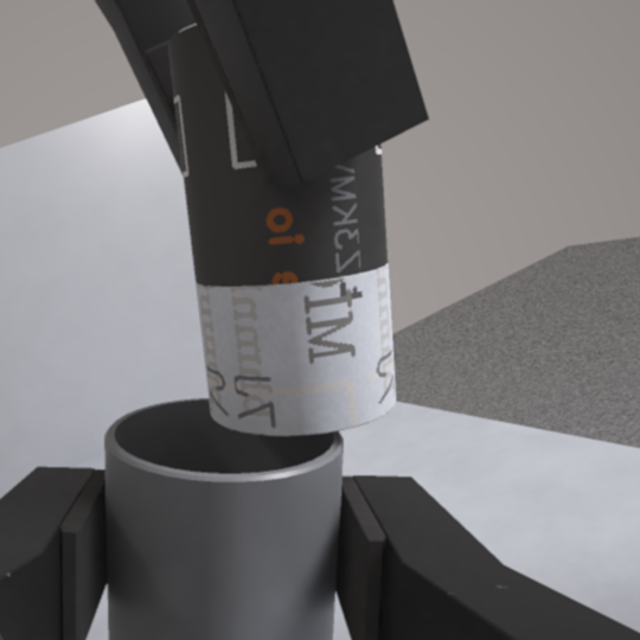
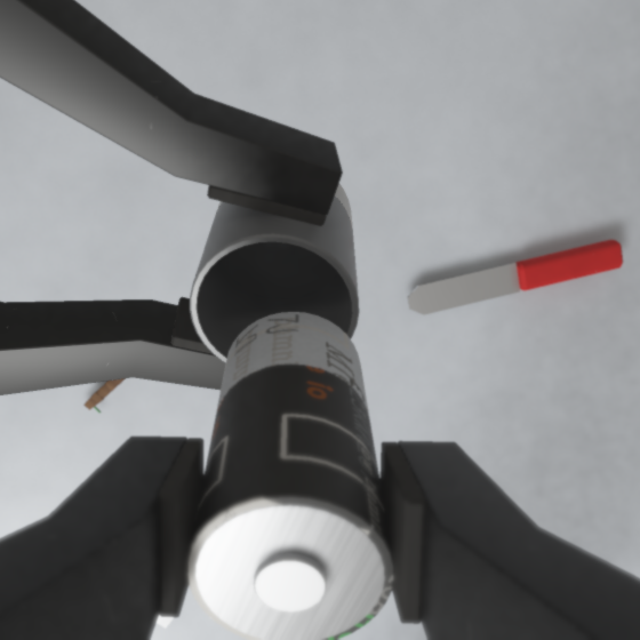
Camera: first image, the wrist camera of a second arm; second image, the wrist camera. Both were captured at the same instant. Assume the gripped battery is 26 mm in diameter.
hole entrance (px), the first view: [224, 431]
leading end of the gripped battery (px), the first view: [301, 405]
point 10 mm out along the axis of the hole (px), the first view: [225, 357]
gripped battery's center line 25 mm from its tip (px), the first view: [286, 228]
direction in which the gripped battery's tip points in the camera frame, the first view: [0.11, 0.97, 0.21]
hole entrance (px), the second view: [273, 311]
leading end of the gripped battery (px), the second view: [293, 371]
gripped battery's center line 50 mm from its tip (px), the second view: [290, 578]
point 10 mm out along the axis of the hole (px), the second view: [270, 343]
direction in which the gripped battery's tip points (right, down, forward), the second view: [0.03, -0.43, 0.90]
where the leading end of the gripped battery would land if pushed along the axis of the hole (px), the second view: [293, 366]
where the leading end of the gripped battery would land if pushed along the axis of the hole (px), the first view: [301, 416]

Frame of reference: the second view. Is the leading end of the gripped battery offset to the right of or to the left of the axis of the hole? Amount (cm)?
right, 0.46 cm

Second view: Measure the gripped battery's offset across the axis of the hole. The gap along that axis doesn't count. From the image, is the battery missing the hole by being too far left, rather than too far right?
No

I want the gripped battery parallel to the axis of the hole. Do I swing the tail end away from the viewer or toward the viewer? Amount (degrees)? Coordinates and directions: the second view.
away, 7 deg

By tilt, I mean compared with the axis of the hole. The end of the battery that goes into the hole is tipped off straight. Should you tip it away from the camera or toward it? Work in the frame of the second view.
toward

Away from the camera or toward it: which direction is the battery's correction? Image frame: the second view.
Toward the camera.

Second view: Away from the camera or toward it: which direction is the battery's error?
Away from the camera.
